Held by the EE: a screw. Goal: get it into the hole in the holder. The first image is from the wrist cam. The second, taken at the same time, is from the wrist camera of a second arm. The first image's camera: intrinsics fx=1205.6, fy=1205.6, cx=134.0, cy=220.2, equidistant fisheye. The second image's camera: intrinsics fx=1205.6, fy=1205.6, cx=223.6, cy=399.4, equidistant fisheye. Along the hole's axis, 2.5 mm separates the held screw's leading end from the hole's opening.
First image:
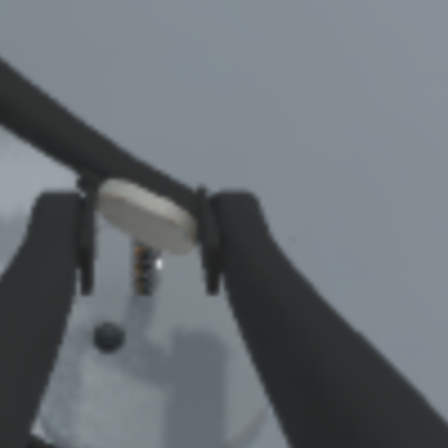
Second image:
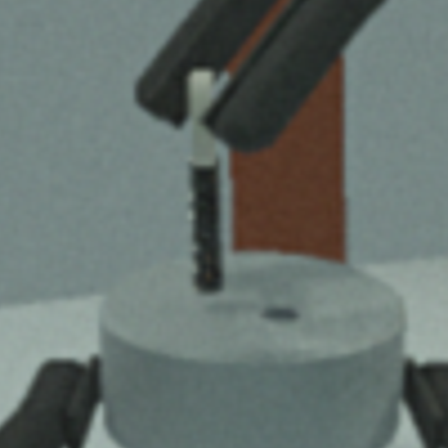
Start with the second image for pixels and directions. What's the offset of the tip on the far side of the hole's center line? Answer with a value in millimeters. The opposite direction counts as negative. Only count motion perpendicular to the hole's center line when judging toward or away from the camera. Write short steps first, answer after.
The second image: tip at x=207, y=289, hole at x=280, y=313
The first image: tip at x=145, y=284, hole at x=107, y=337
Let g be the gap along the axis, d the offset away from the second image's camera, and s the offset to the right in the second image
s ≈ -8.8 mm
In the second image it looks 2.7 mm out along the axis: 0.94 g + 0.35 d + 0.01 s = 2.7
In the first image it looks 5.6 mm across the axis (right is positive): 0.85 d - 0.53 s = 5.6
Solving: g = 2.6 mm, d = 1.1 mm
Answer: 1.1

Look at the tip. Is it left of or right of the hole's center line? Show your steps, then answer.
Tip at x=207, y=289, hole at x=280, y=313
Gap along the axis ≈ 2.5 mm
Pushed straight in, it lands at x=207, y=309
Its miss has a component of 72.6 px left
Scale that way ≈ 8.23 px/mm
Offset = 72.6 / 8.23 = 8.8 mm
Answer: Left
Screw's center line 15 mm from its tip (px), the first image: x=146, y=240
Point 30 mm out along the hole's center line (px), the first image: x=104, y=256
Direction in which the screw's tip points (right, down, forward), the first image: [0.00, 0.44, 0.90]
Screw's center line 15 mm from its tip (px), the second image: x=204, y=169
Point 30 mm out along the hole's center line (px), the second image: x=284, y=66
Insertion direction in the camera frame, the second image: [0.00, 0.91, 0.41]
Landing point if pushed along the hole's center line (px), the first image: x=144, y=290
